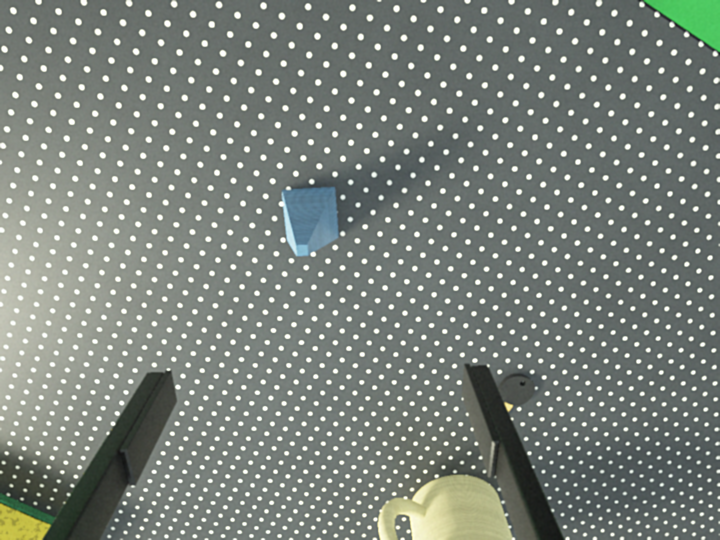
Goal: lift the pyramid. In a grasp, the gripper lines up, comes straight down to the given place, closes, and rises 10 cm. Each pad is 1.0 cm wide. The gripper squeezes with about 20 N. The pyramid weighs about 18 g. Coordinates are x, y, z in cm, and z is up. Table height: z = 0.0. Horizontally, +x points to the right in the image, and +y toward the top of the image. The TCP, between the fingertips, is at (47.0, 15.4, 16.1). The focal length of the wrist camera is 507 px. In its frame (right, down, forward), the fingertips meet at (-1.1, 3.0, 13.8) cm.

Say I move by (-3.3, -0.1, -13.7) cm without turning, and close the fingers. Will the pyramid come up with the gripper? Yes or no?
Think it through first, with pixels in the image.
Open fingertips: (195, 227) and (345, 225)
Their height above the table: 2.4 cm
Way in: clear.
The fingers overlap it by 3.3 cm from their tips.
Width at the pads: 1.8 cm
Once gripped, the pads press on it about 10° from head-on.
Weight: about 18 g
Center of mass: (308, 223), 0.1 cm horizontally from the middle of where it's gripped
The pads can hold that.
Answer: Yes

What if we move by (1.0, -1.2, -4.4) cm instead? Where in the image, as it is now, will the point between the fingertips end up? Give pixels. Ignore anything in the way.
(355, 335)

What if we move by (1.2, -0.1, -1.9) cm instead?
(362, 347)

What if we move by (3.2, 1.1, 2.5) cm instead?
(458, 407)

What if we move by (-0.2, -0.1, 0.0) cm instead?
(312, 385)

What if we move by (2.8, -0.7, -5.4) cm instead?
(401, 310)

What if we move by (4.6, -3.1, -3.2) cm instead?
(456, 400)

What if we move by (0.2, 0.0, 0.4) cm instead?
(325, 390)
